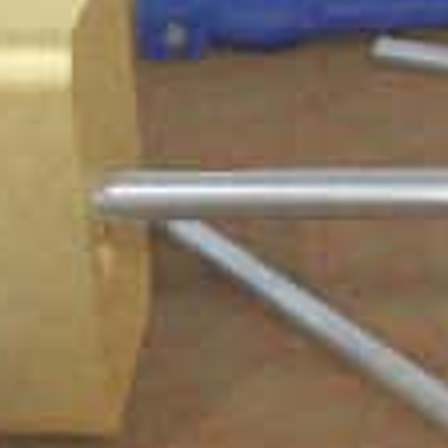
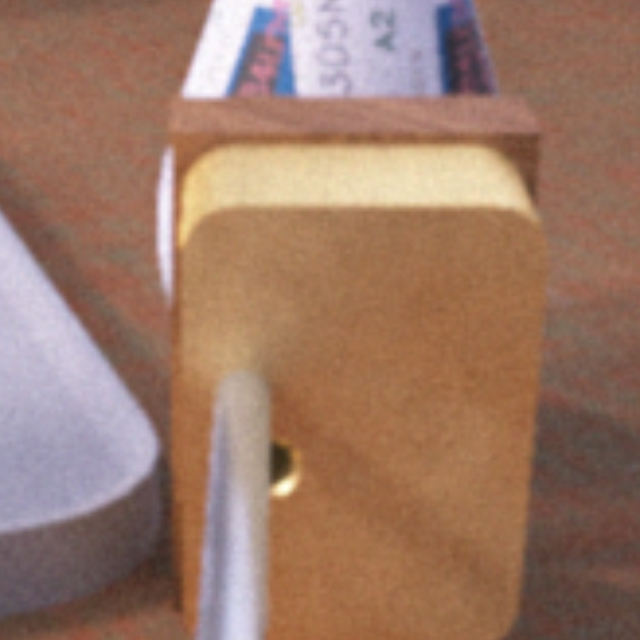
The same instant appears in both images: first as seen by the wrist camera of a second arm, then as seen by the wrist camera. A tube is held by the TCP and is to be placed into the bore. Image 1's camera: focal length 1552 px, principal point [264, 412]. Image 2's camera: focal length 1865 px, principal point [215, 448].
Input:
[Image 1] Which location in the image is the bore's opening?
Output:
[106, 250]

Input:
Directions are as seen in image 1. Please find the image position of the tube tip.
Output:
[97, 196]

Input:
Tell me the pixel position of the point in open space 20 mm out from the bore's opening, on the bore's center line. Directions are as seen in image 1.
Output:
[239, 251]

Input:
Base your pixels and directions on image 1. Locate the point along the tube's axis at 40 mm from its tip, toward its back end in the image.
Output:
[375, 195]

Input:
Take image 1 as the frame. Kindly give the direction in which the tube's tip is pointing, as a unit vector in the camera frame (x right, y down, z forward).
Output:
[-0.99, -0.01, 0.13]

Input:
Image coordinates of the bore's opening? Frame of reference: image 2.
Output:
[268, 467]

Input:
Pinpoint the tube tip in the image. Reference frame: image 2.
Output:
[243, 395]

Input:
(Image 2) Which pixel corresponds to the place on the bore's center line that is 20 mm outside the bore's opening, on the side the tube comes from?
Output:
[272, 542]

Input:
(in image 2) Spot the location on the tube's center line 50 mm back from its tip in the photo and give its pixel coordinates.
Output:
[234, 586]

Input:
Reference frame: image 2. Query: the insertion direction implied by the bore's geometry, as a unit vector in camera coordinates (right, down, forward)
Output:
[0.00, -0.46, 0.89]

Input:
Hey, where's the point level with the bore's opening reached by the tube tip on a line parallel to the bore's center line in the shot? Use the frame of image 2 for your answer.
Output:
[243, 394]

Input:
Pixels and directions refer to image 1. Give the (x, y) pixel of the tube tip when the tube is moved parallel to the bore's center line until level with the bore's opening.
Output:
[95, 196]

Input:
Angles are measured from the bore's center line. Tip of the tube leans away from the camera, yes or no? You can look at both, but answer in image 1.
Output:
Yes

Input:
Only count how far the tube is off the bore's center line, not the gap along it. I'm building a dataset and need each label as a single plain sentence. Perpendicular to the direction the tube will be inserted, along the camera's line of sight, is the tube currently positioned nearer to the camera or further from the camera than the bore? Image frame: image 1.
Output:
It is positioned nearer to the camera.

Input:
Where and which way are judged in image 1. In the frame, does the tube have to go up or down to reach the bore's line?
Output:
It has to go down in the frame.
